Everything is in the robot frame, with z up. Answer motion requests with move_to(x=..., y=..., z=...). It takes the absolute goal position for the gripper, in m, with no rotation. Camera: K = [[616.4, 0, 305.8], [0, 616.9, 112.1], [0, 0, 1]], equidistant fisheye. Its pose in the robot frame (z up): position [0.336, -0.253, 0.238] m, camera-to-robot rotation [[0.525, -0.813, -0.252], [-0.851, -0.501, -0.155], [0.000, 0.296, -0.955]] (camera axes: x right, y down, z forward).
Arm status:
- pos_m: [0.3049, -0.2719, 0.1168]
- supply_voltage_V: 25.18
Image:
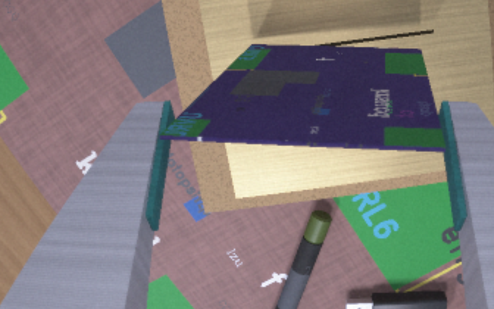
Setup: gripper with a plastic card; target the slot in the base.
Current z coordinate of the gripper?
0.1168
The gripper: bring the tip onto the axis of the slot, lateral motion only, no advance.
move_to(x=0.3084, y=-0.2764, z=0.1168)
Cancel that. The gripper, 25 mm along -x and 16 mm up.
move_to(x=0.2799, y=-0.2719, z=0.1328)
